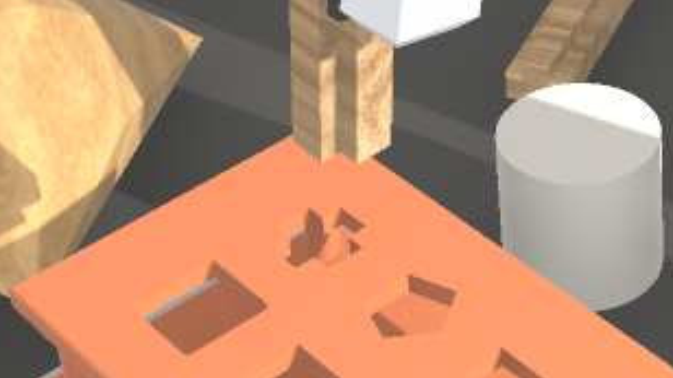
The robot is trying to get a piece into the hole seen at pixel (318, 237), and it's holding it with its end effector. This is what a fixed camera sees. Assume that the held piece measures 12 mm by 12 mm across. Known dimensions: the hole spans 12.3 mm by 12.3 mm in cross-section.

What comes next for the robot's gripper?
Swing the piece's back end 4.5 deg to the left and 4.0 deg further from the camera, pivoting on its tip. Twist it 2.5 deg clockwise, as seen from its back end. Move the piece 4.8 mm to the left and 8.9 mm further from the camera. Then push it straight in.
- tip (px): [342, 135]
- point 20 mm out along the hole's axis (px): [304, 121]
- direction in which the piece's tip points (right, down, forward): [-0.03, 0.83, 0.55]
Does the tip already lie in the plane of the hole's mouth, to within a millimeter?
no
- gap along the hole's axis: 23.6 mm
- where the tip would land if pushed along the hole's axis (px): [358, 274]
